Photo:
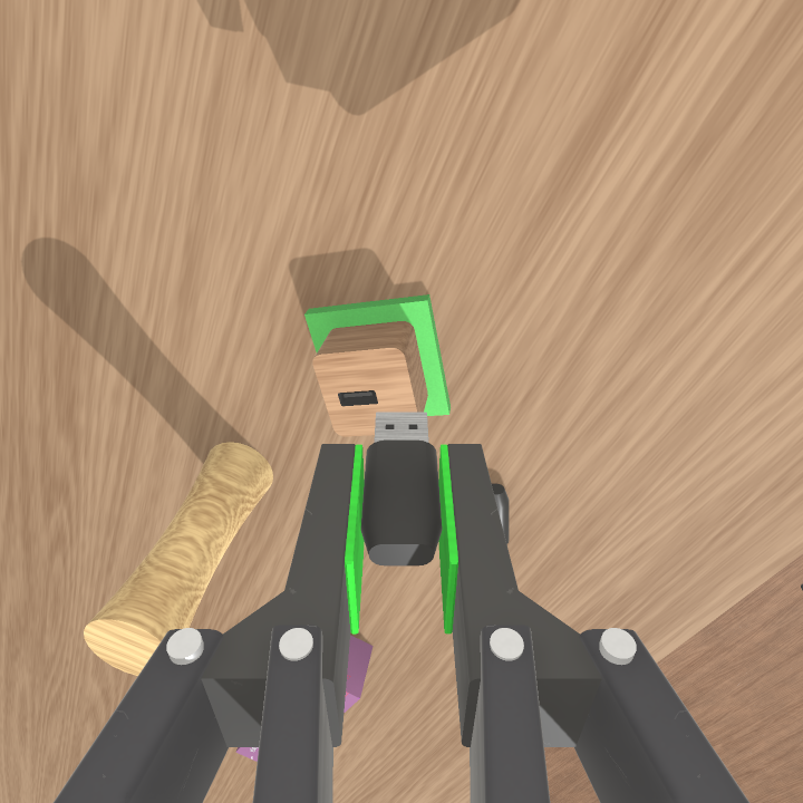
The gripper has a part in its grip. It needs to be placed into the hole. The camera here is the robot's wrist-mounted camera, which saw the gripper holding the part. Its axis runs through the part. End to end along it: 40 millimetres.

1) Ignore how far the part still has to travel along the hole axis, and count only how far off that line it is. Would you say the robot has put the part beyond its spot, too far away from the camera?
No
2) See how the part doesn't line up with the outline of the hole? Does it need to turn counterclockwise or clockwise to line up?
counterclockwise
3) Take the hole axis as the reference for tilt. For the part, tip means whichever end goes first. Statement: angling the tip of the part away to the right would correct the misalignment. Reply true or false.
true
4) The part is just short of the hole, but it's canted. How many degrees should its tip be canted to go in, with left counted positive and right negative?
-10°
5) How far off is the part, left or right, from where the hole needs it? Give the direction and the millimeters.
13 mm right
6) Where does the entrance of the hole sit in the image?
x=357, y=398
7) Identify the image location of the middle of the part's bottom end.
x=401, y=419
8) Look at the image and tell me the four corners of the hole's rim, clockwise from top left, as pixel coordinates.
x=337, y=393, x=374, y=390, x=378, y=403, x=341, y=406
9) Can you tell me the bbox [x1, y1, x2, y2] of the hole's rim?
[337, 390, 378, 406]
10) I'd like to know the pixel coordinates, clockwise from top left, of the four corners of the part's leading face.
x=375, y=411, x=427, y=411, x=426, y=426, x=376, y=426
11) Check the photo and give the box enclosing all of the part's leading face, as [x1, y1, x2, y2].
[375, 411, 427, 426]
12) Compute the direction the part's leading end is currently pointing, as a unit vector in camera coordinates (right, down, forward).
[0.00, -0.60, 0.80]
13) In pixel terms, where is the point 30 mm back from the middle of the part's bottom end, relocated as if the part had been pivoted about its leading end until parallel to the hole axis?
x=373, y=508
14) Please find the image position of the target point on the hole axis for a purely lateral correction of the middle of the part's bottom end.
x=320, y=485
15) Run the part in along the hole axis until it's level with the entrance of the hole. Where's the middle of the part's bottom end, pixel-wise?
x=426, y=336
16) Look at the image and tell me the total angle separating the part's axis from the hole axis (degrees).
11°
